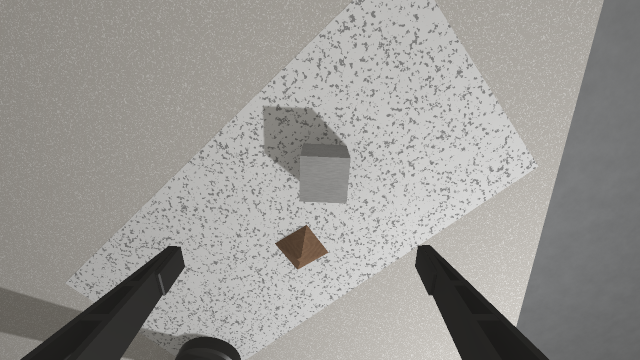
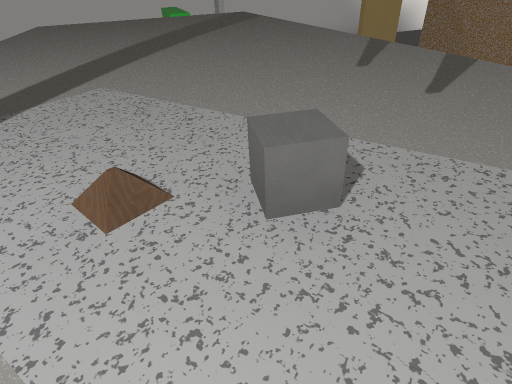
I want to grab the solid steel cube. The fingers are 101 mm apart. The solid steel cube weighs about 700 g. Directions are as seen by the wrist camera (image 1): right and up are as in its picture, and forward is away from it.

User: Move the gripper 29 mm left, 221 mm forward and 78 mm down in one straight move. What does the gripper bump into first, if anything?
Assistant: Nothing
